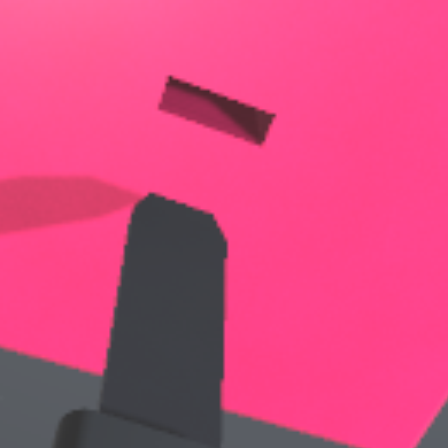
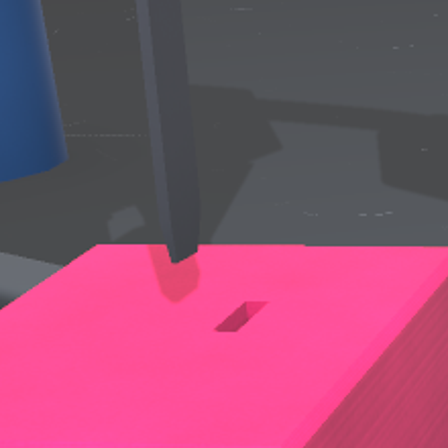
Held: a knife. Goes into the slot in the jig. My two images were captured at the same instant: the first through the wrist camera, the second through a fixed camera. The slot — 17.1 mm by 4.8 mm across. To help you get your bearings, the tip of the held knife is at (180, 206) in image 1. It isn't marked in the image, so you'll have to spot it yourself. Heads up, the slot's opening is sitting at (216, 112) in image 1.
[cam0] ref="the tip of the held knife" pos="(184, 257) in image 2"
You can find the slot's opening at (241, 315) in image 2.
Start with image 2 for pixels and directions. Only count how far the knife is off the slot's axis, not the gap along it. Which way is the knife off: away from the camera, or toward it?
away
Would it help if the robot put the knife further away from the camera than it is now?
No
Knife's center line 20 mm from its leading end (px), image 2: (173, 148)
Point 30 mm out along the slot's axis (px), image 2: (217, 155)
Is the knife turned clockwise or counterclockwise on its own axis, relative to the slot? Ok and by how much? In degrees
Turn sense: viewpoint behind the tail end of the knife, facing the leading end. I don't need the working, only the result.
1.1 degrees counterclockwise
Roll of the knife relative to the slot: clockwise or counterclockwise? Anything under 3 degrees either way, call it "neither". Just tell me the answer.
neither
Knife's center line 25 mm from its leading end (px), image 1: (172, 288)
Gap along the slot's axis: 10 mm
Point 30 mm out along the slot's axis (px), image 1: (230, 210)
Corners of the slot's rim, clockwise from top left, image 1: (168, 75), (275, 114), (262, 146), (157, 109)
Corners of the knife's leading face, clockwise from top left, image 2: (171, 263), (192, 252), (197, 252), (177, 263)
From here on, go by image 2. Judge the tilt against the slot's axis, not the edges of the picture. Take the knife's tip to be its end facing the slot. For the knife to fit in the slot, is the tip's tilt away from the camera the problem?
No
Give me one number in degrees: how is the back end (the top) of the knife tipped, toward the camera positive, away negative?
-4.5°
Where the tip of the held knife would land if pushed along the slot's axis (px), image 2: (193, 311)
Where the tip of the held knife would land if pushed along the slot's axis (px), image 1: (177, 174)
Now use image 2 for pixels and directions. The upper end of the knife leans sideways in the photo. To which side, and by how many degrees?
Right, 3.0°
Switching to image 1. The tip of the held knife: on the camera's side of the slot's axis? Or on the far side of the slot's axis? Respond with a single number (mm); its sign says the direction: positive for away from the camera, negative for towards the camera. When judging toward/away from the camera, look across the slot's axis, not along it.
+8
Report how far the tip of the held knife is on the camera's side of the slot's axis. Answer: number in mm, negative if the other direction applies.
-8
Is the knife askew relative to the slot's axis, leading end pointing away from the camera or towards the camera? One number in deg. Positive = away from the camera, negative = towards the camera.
+3.2
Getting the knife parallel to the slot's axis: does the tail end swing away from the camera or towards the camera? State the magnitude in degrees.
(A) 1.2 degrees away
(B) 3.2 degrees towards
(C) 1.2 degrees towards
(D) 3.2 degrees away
D
